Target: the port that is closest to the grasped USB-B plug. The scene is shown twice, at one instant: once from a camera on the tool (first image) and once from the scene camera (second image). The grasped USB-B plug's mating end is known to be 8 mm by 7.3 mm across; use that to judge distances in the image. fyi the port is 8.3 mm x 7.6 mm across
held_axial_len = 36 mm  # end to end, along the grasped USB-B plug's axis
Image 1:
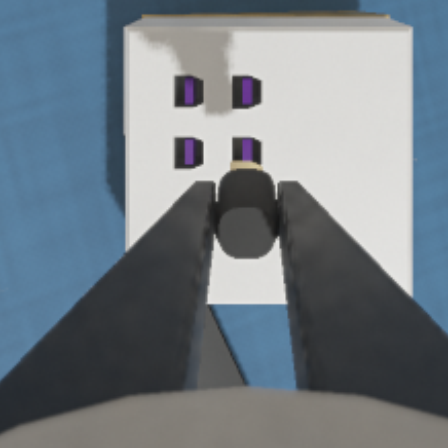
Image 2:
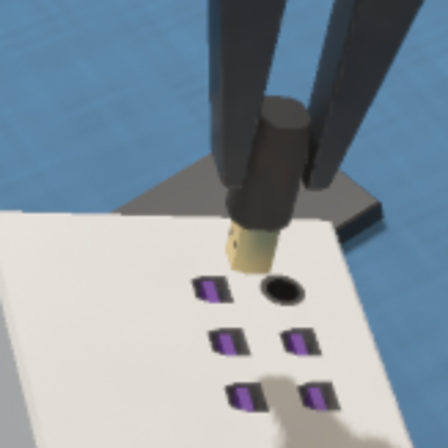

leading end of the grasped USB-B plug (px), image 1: [246, 178]
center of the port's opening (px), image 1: [247, 152]
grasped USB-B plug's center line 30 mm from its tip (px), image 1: [246, 222]
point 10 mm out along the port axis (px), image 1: [246, 162]
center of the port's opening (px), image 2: [228, 342]
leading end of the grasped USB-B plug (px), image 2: [246, 261]
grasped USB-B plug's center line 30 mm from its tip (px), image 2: [275, 138]
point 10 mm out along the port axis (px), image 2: [237, 304]
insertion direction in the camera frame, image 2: [-0.31, 0.63, 0.71]
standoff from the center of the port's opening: 20 mm
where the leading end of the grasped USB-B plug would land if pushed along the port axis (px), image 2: [227, 339]
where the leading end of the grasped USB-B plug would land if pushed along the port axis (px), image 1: [246, 156]
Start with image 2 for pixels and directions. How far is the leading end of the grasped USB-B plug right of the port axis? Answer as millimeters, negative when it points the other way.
0
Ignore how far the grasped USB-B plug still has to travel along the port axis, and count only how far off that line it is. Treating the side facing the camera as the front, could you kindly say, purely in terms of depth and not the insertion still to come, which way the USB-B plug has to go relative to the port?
Toward the front
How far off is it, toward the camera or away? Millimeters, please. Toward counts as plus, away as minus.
-1 mm
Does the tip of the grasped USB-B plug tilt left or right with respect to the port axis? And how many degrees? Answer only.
0°
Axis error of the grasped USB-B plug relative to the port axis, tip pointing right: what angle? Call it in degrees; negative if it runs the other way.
0
